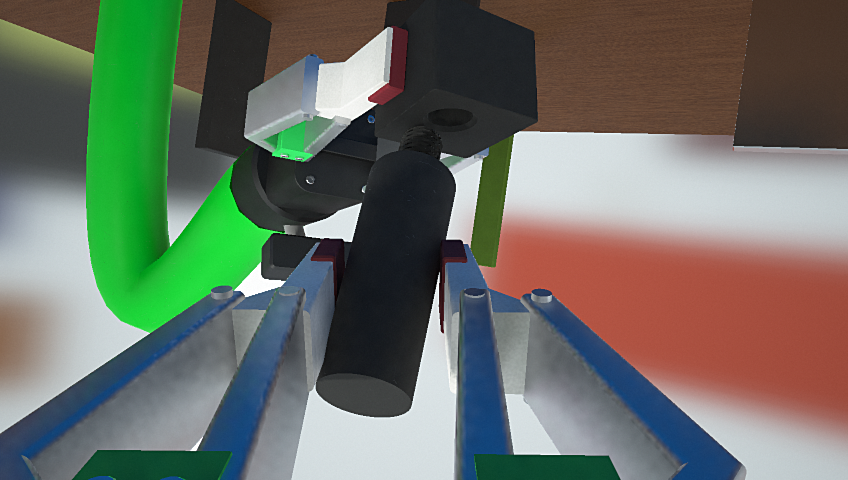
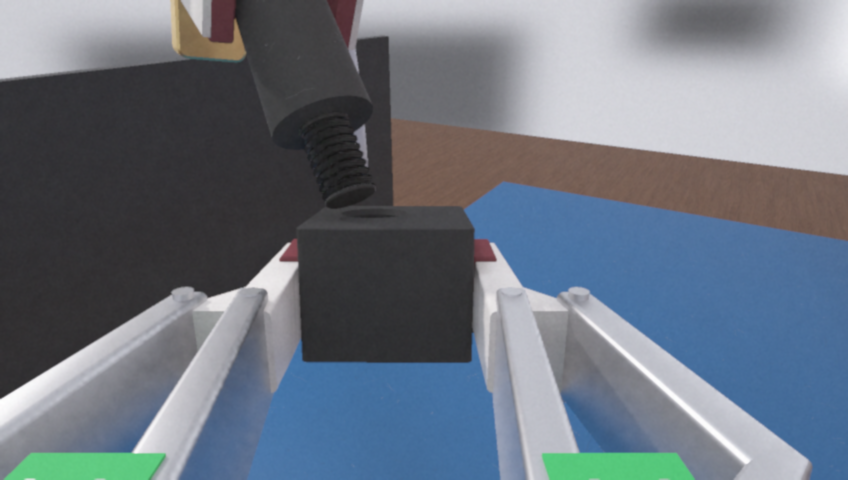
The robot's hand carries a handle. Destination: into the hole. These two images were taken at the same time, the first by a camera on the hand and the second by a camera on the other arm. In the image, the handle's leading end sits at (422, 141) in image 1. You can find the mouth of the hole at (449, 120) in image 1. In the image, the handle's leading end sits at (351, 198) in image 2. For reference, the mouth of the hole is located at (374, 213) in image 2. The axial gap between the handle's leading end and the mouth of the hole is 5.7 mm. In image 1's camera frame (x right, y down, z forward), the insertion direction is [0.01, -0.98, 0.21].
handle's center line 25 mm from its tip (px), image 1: (411, 186)
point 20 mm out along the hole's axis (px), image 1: (450, 172)
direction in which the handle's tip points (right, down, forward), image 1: [0.15, -0.75, 0.64]
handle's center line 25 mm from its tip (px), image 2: (322, 121)
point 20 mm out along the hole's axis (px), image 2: (373, 147)
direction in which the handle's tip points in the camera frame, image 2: [0.36, 0.92, -0.16]
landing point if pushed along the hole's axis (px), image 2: (351, 218)
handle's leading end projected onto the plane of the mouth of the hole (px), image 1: (422, 127)
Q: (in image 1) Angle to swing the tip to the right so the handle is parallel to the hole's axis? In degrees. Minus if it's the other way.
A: -7.3
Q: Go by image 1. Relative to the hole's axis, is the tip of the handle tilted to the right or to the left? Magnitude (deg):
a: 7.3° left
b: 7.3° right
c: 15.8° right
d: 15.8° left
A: b
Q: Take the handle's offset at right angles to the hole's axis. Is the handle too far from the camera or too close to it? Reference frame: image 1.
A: Too far from the camera, by 5.9 mm.
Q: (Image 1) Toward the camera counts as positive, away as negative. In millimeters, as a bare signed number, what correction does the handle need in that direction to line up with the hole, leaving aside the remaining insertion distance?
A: 5.9
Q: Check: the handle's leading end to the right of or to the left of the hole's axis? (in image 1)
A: left
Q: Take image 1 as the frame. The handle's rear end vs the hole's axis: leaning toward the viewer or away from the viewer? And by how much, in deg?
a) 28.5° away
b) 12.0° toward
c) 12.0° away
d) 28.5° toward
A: d
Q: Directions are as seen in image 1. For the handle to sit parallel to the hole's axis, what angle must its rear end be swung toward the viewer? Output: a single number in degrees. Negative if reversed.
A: -28.5
